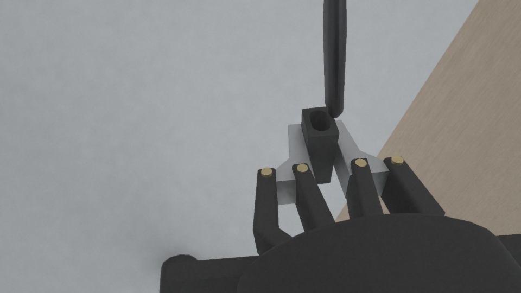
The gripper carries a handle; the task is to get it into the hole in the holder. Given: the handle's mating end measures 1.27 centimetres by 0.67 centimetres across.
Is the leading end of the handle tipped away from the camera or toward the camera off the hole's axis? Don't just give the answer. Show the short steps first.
If it were straight, the handle would be seen about 51° from end-on
It's seen about 47° from end-on
Its back end leans 51 - 47 = 4° toward the camera, so its leading end points away from the camera
So: Away
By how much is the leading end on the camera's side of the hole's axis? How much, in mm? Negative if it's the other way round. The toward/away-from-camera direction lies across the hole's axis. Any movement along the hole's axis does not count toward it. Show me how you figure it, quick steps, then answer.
Leading end at (333, 112), hole at (319, 120)
Gap along the axis ≈ 3.8 mm
Pushed straight in, it lands at (332, 118)
Its miss has a component of 2.8 px away from the camera
Scale that way ≈ 1.4 px/mm
Offset = 2.8 / 1.4 = 2.0 mm
So: -2.0
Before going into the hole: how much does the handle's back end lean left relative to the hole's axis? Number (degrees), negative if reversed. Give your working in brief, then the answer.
Leading end at (333, 112)
30 mm back along its center line: (334, 54)
If it were straight, that would be at (342, 51)
The difference has a component of 8.4 px left
At about 2.73 px/mm, that's 8.4 / 2.73 = 3.1 mm
Its back end leans asin(3.1 / 30) = 6° that way, so its leading end points right
So: 6
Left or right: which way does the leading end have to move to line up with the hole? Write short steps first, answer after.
Leading end at (333, 112), hole at (319, 120)
Gap along the axis ≈ 3.8 mm
Pushed straight in, it lands at (332, 118)
Its miss has a component of 12.8 px right
Scale that way ≈ 2.17 px/mm
Offset = 12.8 / 2.17 = 5.9 mm
So: Left
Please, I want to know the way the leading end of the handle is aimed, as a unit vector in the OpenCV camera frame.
[0.20, 0.64, 0.74]
